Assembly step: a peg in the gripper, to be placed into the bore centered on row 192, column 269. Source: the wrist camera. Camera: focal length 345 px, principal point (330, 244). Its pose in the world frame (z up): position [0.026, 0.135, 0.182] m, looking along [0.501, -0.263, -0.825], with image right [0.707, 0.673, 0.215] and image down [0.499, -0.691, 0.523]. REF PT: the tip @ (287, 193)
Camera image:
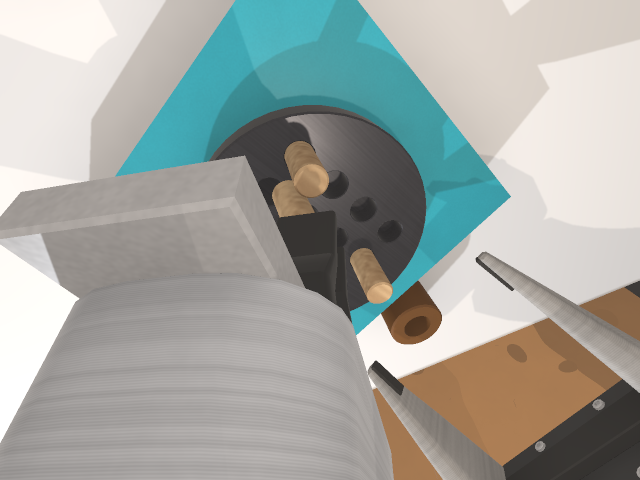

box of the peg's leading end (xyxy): [273, 181, 300, 205]
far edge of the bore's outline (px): (273, 205)
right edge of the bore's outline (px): (284, 189)
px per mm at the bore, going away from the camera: 2.2
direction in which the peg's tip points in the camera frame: [-0.31, -0.59, 0.74]
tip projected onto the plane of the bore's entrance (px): (284, 183)
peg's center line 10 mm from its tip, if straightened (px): (290, 204)

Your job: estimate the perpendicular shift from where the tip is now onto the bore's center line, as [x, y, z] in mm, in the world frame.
[-2.4, -6.8, 0.0]

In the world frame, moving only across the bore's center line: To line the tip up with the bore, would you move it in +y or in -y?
-y

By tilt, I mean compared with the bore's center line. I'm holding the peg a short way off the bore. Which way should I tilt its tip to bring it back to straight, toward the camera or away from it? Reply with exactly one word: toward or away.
away

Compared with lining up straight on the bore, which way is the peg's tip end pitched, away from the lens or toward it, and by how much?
Toward the lens, 6.7°

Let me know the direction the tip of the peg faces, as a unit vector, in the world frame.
[-0.14, 0.01, -0.99]

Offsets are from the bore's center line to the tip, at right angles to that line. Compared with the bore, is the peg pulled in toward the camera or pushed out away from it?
Pulled in

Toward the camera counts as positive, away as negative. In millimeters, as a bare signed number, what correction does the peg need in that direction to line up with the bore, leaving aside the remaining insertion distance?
-2.4

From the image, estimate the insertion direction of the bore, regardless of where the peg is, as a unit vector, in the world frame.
[0.00, 0.00, -1.00]
